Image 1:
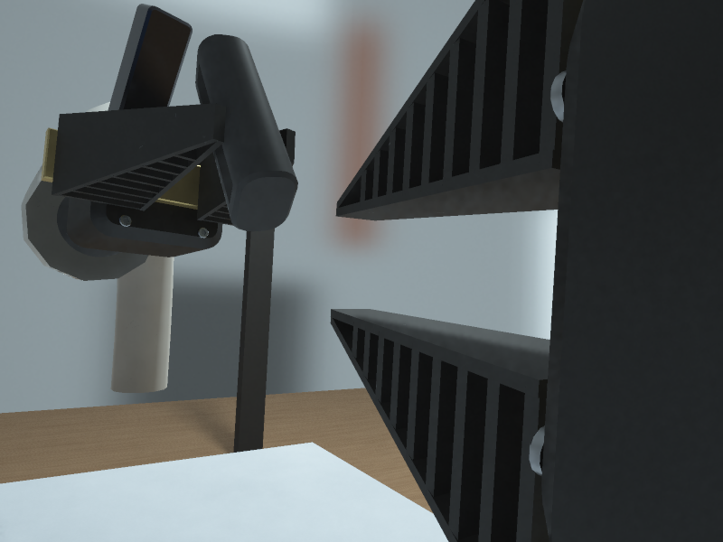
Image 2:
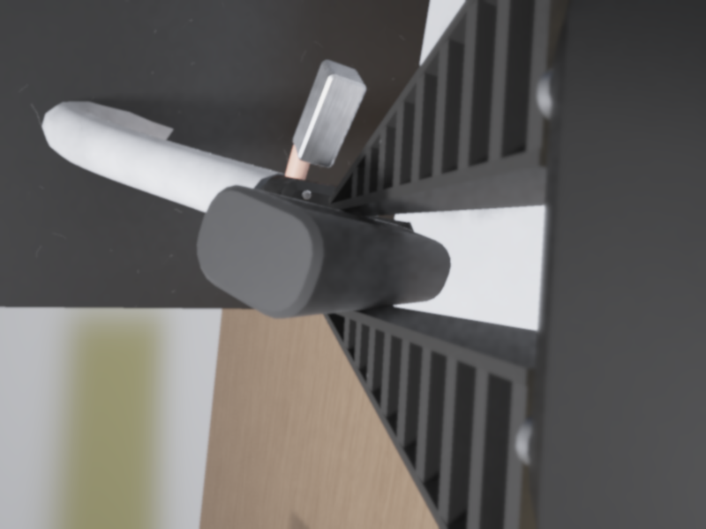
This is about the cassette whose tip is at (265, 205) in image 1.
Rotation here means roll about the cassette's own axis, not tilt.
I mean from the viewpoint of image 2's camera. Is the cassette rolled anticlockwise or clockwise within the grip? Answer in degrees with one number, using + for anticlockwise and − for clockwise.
-19

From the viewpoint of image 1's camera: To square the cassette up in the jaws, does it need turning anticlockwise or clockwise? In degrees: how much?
Clockwise, 19 degrees

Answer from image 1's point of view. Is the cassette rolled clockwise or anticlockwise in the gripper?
Anticlockwise

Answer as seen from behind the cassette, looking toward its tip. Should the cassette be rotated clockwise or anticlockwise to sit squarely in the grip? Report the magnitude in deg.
Anticlockwise, 19 degrees
